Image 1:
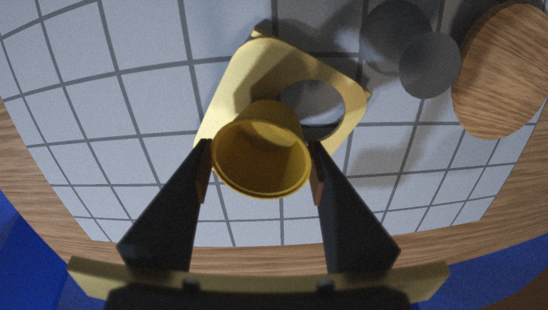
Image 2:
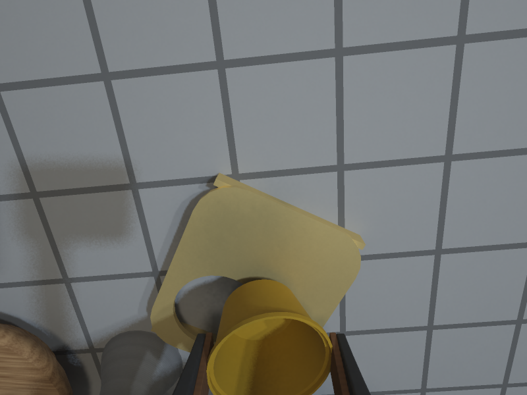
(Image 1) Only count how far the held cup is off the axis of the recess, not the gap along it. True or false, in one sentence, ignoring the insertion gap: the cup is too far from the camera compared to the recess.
True, it is too far from the camera.
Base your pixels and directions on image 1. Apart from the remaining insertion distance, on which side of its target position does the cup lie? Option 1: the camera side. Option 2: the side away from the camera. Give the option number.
2
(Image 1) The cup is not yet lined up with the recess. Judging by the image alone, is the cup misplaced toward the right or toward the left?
Toward the left
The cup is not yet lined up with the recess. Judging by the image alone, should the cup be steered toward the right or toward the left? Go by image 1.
Toward the right
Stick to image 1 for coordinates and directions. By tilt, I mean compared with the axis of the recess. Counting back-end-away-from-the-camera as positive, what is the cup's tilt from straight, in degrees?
-3 degrees
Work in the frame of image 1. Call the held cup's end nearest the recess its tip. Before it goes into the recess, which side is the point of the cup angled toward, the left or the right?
It's angled toward the right.
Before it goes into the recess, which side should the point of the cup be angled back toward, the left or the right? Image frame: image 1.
It should be angled back toward the left.
